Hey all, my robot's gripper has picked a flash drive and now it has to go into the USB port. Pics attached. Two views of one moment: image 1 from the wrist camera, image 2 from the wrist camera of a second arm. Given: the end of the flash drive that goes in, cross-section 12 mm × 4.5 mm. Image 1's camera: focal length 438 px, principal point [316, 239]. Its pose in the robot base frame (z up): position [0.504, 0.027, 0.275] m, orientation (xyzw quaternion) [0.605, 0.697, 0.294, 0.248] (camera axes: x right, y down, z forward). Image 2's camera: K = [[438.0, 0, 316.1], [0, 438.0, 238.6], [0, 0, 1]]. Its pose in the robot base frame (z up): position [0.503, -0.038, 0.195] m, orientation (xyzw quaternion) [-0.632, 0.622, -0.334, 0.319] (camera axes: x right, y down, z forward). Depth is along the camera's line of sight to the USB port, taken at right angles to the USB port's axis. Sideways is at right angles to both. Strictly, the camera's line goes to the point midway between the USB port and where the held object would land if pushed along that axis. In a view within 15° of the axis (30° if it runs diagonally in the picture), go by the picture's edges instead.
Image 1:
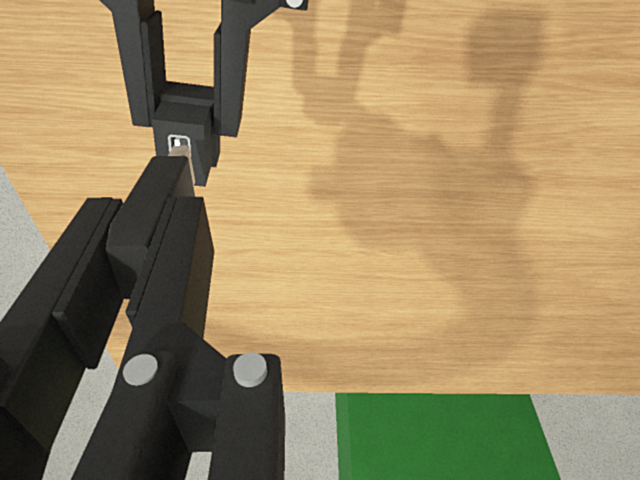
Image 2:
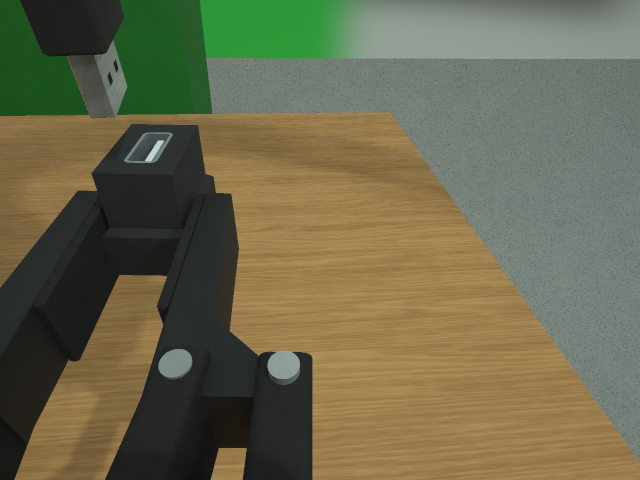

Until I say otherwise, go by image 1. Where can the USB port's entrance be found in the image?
[180, 155]
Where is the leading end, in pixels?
[184, 164]
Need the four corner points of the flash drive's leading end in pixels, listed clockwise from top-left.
[173, 145], [188, 145], [195, 182], [180, 182]
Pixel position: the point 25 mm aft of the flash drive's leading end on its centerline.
[164, 208]
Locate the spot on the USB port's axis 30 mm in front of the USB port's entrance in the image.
[157, 214]
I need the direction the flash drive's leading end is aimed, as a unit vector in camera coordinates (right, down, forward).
[-0.04, -0.58, 0.81]
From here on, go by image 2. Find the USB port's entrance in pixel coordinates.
[149, 146]
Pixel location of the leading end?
[110, 102]
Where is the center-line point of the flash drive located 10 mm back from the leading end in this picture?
[91, 48]
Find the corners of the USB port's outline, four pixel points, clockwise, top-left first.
[146, 133], [170, 134], [153, 161], [127, 161]
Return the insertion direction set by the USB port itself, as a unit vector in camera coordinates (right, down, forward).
[-0.02, 0.79, 0.62]
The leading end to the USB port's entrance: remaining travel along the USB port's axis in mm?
11 mm
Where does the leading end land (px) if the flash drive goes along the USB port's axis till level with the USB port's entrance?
[125, 155]
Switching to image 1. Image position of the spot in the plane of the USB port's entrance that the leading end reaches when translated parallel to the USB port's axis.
[191, 144]
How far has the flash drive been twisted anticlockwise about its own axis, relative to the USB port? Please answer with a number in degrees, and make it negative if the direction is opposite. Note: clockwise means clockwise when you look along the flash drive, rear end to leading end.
8
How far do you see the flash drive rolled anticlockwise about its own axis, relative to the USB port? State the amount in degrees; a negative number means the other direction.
8
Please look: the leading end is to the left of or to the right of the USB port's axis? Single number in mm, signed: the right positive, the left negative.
2
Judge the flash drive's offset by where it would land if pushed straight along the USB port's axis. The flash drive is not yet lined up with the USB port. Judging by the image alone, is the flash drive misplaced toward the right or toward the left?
Toward the right
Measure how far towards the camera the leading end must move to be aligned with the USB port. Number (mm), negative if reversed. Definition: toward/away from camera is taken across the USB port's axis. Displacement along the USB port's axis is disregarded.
-5
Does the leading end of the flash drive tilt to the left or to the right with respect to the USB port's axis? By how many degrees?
2° right
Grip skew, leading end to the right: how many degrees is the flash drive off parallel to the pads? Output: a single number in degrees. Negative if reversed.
-1
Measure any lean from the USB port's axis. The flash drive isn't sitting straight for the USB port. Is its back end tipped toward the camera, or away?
Toward
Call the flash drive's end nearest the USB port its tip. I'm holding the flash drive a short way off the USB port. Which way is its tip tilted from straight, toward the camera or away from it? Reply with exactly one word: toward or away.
away
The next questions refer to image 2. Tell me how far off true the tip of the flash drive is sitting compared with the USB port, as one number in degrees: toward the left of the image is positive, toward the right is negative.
-3°
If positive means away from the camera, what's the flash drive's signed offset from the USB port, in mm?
-2 mm
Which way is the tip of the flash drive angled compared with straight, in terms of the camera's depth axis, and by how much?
Away from the camera, 6°
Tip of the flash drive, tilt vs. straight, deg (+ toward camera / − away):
-6°
